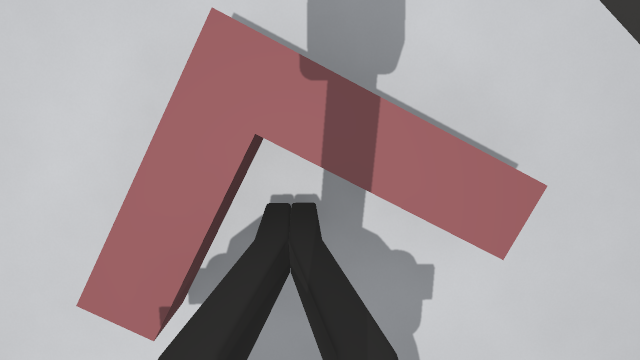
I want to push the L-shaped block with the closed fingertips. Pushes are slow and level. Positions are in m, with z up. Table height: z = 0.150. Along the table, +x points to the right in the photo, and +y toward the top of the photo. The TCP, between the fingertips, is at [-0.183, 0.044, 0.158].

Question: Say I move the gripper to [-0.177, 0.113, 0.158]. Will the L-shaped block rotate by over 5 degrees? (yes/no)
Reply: yes

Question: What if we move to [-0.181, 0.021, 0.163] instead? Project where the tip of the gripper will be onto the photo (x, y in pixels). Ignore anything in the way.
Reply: [296, 283]
